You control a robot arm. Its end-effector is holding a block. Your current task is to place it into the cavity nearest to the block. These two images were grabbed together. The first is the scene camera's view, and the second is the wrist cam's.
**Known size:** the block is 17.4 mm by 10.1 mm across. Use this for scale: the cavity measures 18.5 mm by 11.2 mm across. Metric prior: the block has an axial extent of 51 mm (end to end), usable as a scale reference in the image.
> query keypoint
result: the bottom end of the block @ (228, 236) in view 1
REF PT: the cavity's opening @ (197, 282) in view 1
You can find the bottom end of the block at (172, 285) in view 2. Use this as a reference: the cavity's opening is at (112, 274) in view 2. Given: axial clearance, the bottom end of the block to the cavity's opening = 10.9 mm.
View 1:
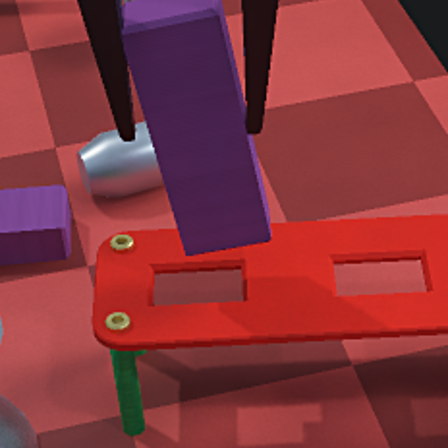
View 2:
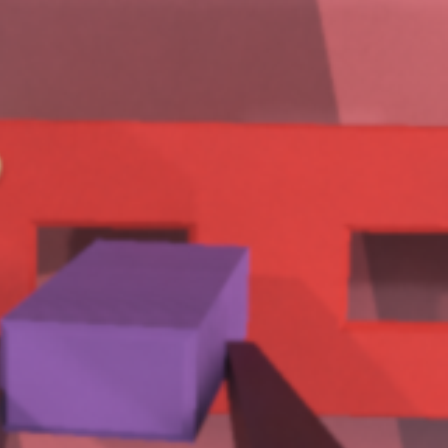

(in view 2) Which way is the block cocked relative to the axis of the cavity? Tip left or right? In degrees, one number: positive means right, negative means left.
9
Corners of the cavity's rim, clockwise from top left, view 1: (153, 266), (241, 262), (242, 298), (152, 302)
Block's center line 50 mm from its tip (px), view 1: (169, 10)
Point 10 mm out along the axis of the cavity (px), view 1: (194, 244)
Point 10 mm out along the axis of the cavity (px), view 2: (111, 289)
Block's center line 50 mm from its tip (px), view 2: (96, 381)
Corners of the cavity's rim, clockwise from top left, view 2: (35, 227), (189, 229), (187, 321), (35, 318)
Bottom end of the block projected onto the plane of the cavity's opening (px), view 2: (170, 268)
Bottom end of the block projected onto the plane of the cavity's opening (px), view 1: (231, 277)
